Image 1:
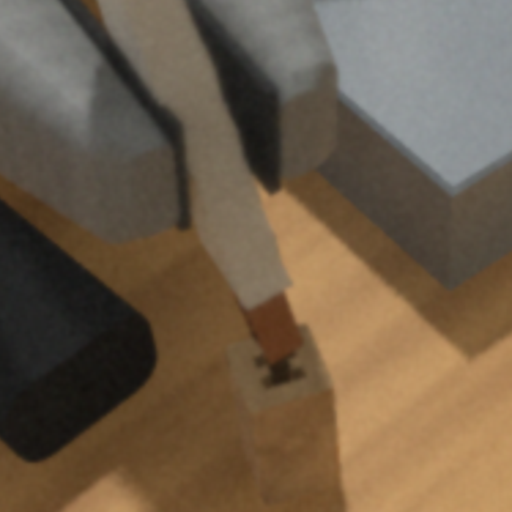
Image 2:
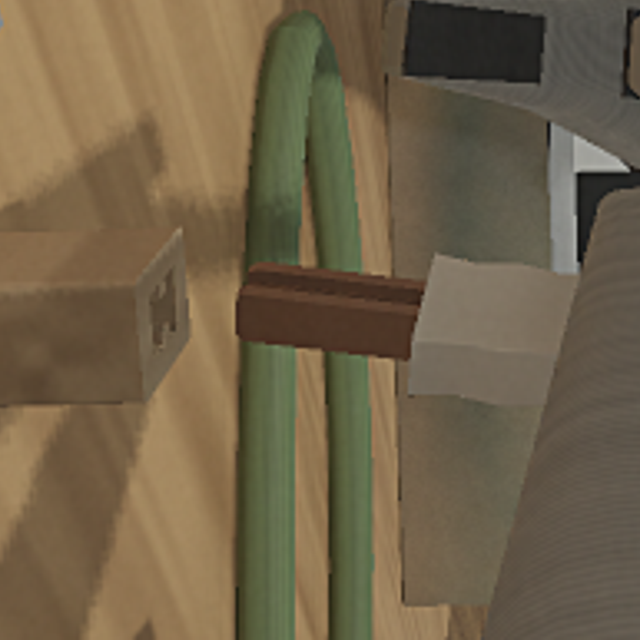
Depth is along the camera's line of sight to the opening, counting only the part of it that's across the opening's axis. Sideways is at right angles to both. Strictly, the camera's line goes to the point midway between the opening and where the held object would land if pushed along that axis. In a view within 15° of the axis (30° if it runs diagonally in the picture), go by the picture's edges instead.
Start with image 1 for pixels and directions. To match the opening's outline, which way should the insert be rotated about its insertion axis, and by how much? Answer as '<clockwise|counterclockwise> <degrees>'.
clockwise 9

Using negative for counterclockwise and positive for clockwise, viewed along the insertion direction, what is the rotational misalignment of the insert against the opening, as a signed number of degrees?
-9°

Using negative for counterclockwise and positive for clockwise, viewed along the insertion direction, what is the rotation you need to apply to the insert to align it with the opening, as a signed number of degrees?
+9°

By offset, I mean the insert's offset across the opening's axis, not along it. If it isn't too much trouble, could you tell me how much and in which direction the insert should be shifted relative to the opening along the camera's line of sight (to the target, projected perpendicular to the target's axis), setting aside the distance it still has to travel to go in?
1.1 mm away from the camera

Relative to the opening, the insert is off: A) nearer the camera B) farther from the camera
A

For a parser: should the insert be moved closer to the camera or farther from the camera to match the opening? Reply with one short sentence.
It should be moved farther from the camera.

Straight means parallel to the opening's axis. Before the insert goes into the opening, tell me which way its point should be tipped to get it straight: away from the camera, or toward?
Toward

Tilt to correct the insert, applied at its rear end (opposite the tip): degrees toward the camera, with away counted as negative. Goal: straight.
-2°

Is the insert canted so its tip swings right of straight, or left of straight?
Right

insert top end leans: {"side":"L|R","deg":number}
{"side":"L","deg":9}
